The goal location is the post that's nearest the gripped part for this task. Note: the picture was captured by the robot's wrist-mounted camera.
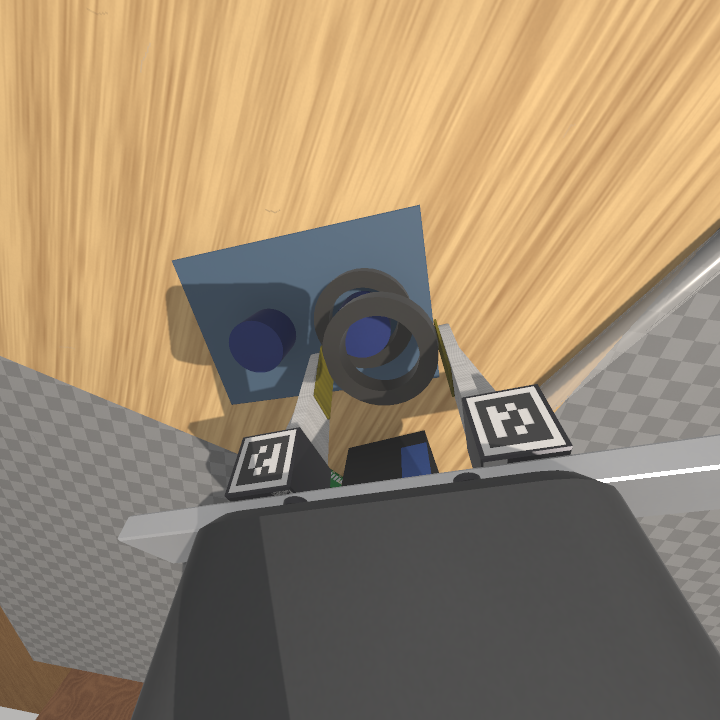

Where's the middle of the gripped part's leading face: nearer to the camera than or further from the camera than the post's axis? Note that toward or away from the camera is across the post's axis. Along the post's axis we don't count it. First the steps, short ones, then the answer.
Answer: Leading end at [382, 346], post at [361, 330]
Gap along the axis ≈ 2.6 mm
Pushed straight on, it lands at [382, 343]
Its miss has a component of 9.4 px further from the camera
Scale that way ≈ 2.5 px/mm
Offset = 9.4 / 2.5 = 3.8 mm
Answer: further
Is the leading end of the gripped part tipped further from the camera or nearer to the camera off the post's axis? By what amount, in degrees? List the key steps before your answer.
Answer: If it were straight, the gripped part would be seen about 21° from end-on
It's seen about 23° from end-on
Its tail end leans 23 - 21 = 2° further from the camera, so its leading end points nearer to the camera
Answer: 2 degrees nearer
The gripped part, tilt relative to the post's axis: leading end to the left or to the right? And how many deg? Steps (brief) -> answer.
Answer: Leading end at [382, 346]
10 mm back along its center line: [377, 356]
If it were straight, that would be at [381, 356]
The difference has a component of 3.5 px to the left
At about 2.92 px/mm, that's 3.5 / 2.92 = 1.2 mm
Its tail end leans asin(1.2 / 10) = 7° that way, so its leading end points to the right
Answer: 7 degrees right
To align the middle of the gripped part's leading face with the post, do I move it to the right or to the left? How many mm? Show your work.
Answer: Leading end at [382, 346], post at [361, 330]
Gap along the axis ≈ 2.6 mm
Pushed straight on, it lands at [382, 343]
Its miss has a component of 23.3 px to the right
Scale that way ≈ 2.65 px/mm
Offset = 23.3 / 2.65 = 8.8 mm
Answer: 8.8 mm left
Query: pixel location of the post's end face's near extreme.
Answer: [365, 301]
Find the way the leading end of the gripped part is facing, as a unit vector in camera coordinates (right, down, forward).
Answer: [0.22, -0.40, 0.89]
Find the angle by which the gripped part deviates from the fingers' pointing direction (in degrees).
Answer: 22
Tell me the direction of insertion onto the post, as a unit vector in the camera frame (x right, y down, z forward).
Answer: [0.10, -0.40, 0.91]
